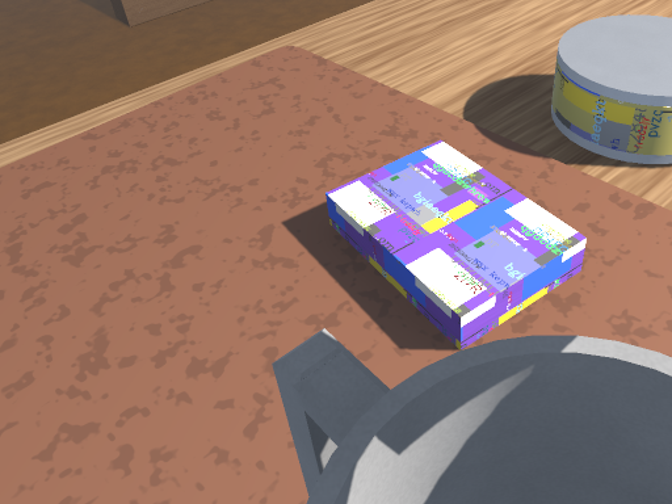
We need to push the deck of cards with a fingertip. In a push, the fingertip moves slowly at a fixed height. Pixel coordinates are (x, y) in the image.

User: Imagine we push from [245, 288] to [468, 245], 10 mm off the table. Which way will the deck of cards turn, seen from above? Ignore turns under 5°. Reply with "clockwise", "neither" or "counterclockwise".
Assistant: counterclockwise

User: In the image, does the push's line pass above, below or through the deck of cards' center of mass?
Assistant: Below it
